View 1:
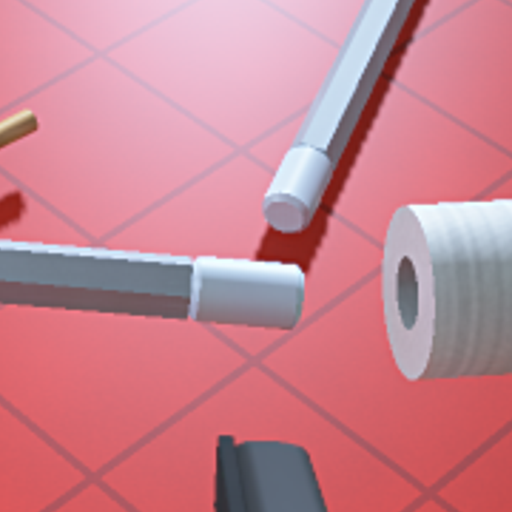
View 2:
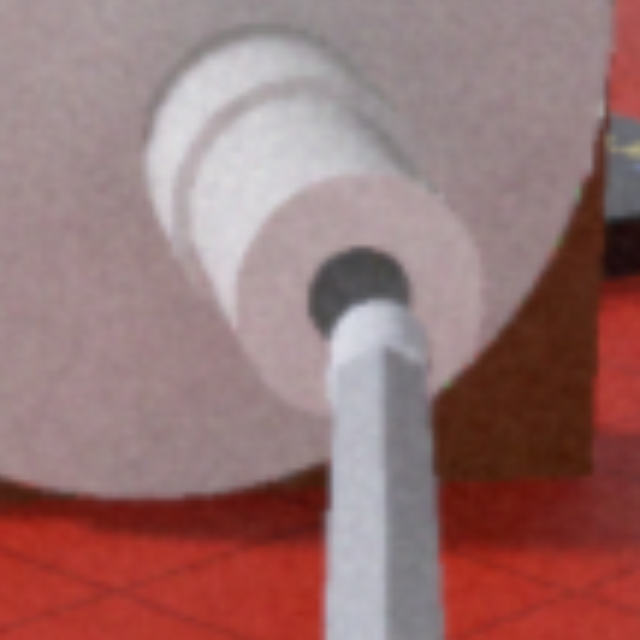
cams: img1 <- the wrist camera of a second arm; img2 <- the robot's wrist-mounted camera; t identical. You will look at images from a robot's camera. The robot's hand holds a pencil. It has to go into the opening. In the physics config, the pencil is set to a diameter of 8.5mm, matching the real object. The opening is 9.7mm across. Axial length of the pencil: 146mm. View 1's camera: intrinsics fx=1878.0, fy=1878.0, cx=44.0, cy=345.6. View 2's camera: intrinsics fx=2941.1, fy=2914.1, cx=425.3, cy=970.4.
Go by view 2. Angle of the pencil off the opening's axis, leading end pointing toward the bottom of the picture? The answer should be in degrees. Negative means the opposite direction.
2
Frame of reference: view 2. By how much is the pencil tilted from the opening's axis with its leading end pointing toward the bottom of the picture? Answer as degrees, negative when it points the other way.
2
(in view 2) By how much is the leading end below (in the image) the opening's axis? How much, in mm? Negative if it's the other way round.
0.5
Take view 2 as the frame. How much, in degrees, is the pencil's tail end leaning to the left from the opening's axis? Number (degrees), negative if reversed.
10
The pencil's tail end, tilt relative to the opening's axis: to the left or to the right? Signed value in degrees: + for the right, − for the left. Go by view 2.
-10
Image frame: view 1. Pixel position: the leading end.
[300, 298]
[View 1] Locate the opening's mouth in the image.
[407, 293]
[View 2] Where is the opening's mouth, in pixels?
[359, 299]
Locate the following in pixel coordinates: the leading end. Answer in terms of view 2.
[380, 348]
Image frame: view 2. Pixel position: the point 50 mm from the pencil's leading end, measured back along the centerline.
[383, 525]
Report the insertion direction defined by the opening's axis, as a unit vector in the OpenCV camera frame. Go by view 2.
[-0.19, -0.46, 0.87]
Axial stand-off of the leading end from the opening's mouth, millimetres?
14.1 mm
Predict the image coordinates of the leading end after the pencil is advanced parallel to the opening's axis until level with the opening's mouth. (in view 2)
[353, 304]
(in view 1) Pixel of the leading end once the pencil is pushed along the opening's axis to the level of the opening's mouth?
[405, 292]
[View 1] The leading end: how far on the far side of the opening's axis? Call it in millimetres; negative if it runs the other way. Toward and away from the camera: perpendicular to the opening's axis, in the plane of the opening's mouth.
0.7
